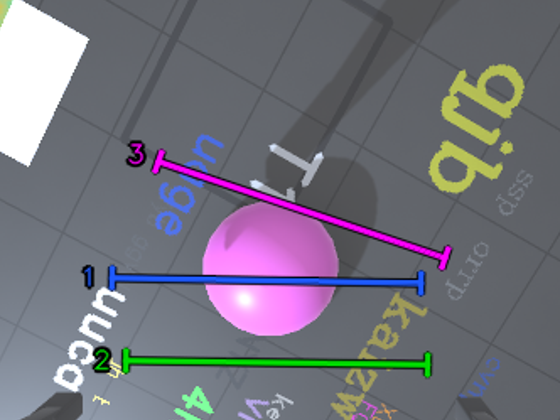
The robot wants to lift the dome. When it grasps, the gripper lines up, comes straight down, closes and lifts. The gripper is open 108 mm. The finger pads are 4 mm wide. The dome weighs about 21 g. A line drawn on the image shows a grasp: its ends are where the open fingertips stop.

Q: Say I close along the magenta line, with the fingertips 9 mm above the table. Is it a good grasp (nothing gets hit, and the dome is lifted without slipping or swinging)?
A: No
